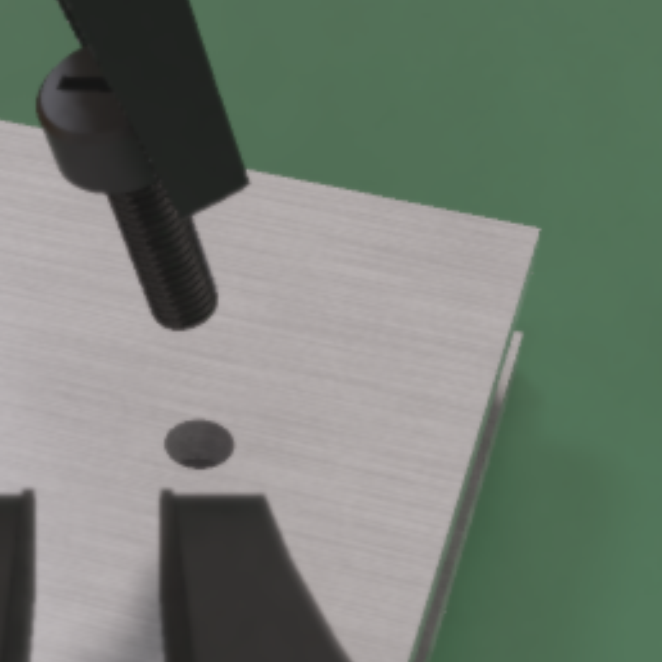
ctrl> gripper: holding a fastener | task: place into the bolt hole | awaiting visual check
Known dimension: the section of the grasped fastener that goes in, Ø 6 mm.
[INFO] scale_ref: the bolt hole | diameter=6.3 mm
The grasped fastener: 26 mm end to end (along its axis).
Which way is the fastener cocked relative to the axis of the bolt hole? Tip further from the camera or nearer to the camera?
Further
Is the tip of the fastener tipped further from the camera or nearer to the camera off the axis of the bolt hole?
Further
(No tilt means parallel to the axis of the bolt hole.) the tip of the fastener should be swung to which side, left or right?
left
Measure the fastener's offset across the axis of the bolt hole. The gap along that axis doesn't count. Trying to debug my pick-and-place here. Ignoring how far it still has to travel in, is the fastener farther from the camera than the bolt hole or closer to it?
Closer
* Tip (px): [185, 305]
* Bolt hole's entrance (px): [199, 444]
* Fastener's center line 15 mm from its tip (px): [142, 184]
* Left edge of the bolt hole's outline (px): [164, 443]
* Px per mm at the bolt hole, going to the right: 11.2
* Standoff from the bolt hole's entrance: 17.1 mm
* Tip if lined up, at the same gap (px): [204, 300]
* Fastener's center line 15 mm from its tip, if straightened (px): [189, 163]
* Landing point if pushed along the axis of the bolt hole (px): [182, 449]
